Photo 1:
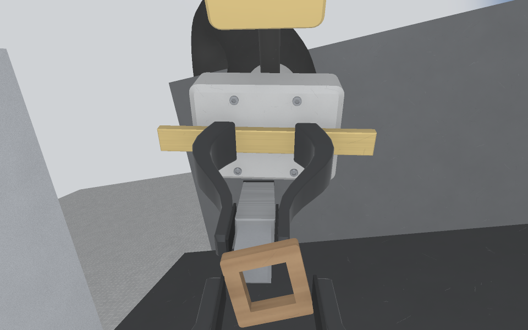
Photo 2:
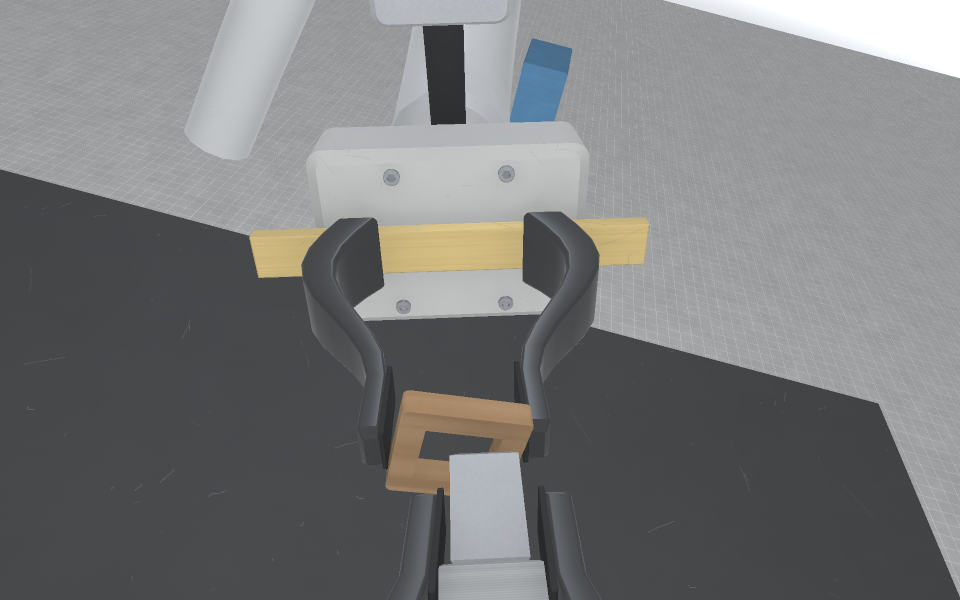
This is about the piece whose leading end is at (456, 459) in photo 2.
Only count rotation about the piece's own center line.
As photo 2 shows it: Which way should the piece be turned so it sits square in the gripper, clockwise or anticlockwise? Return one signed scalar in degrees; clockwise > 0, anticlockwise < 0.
-13

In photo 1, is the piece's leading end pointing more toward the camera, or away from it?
Away

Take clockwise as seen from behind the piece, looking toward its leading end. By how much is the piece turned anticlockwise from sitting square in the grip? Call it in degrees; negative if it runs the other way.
13

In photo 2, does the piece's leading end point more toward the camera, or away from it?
Toward
